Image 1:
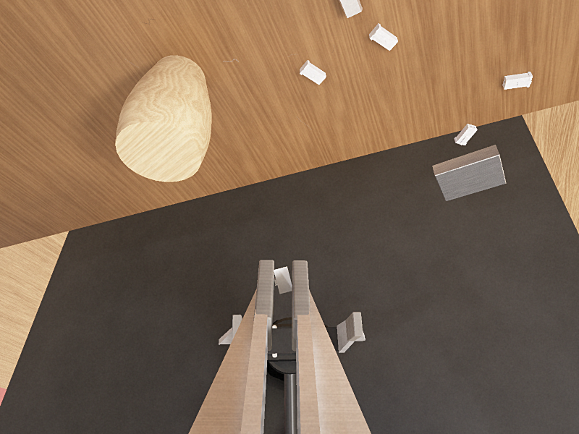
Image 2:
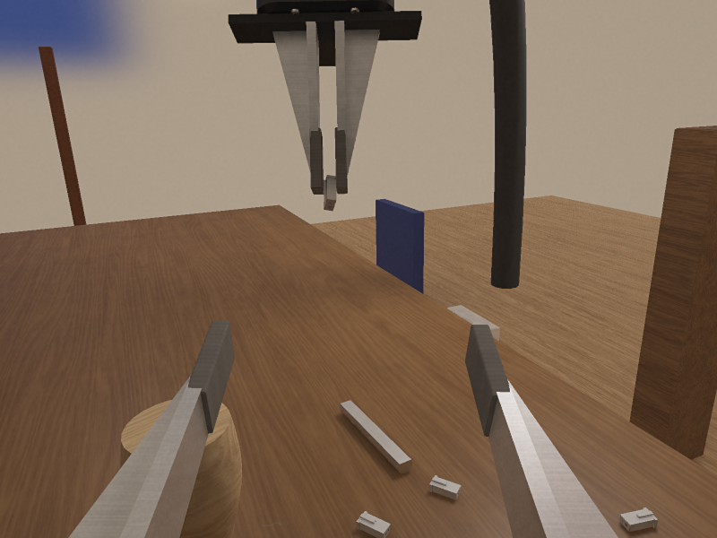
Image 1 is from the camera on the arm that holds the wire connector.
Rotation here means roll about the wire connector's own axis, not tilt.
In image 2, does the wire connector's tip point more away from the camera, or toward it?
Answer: Toward

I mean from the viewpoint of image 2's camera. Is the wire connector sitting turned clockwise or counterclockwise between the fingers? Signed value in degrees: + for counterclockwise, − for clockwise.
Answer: -15
